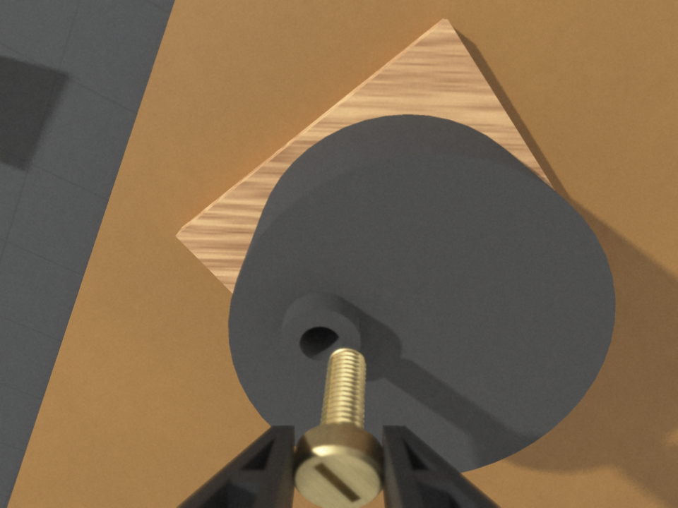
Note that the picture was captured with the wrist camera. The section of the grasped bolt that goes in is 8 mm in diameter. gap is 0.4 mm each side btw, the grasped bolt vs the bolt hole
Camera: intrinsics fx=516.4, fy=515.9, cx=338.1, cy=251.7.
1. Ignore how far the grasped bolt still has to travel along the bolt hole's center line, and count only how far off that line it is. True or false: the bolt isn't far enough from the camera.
False
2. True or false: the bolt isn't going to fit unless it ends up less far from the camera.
True
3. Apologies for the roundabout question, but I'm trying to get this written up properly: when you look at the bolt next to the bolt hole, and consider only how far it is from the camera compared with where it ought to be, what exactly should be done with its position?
Move it closer to the camera
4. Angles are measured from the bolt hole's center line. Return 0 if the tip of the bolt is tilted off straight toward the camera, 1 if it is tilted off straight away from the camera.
0
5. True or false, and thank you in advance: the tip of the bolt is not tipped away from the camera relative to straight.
True
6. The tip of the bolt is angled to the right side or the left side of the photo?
It is angled to the right side.
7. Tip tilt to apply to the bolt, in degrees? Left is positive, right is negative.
+4°
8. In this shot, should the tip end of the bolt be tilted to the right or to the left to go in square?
It should be tilted to the left.
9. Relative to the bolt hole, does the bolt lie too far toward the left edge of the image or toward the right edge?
It lies too far toward the right edge.
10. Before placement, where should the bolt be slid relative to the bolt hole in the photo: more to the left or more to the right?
It should be slid more to the left.
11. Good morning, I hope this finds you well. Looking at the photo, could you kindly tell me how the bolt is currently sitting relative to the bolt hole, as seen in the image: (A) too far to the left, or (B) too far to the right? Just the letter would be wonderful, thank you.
B
